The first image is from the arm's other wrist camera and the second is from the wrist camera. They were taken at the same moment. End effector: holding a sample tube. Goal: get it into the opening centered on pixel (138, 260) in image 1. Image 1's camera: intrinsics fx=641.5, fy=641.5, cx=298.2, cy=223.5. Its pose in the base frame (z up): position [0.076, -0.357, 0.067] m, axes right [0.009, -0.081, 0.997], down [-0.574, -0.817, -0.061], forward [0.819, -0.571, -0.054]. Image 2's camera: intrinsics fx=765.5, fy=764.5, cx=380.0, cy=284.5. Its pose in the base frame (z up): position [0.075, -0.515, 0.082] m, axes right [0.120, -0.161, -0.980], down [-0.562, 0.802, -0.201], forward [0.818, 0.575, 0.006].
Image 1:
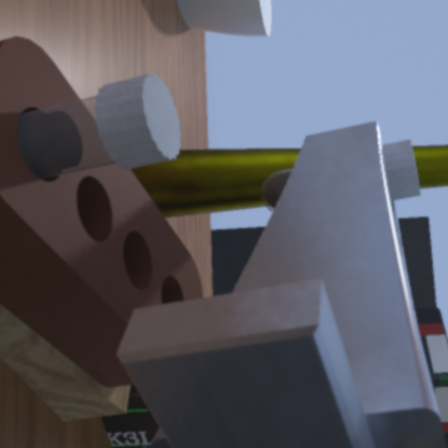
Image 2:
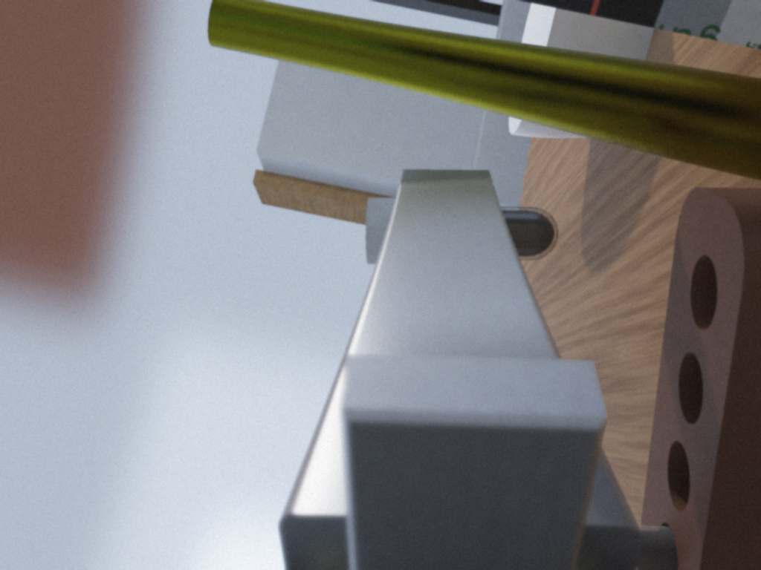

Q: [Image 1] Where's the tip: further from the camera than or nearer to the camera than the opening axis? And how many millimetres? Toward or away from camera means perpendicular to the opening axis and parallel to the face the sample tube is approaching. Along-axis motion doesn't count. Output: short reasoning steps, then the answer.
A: Image 1: tip at (262, 197), opening at (138, 260)
Image 2: tip at (557, 234), opening at (690, 387)
Let g be the gap along the axis, d the offset away from image 1's camera, and s the offset downward in image 1
s ≈ -8.8 mm
In image 1 it looks 32.0 mm out along the axis: 0.9 g + 0.44 d + 0.02 s = 32.0
In image 2 it looks -29.7 mm across the axis (down is positive): -0.96 d - 0.27 s = -29.7
Solving: g = 19.4 mm, d = 33.4 mm
Final answer: 33.4 mm further

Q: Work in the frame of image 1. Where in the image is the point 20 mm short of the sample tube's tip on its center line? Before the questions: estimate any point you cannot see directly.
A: (341, 181)

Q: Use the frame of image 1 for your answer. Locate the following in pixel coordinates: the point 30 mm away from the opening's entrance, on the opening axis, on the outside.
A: (280, 234)

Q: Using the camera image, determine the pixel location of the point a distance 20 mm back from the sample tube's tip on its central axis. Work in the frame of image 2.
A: (456, 232)

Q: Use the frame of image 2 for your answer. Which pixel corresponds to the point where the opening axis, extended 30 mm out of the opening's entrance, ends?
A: (512, 382)

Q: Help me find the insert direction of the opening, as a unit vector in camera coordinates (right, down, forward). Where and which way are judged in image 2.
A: [1.00, 0.02, -0.06]

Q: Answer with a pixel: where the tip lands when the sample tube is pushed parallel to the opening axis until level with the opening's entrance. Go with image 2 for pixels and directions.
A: (657, 235)

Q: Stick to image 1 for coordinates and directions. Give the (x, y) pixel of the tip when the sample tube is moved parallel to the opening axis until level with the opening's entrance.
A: (189, 211)
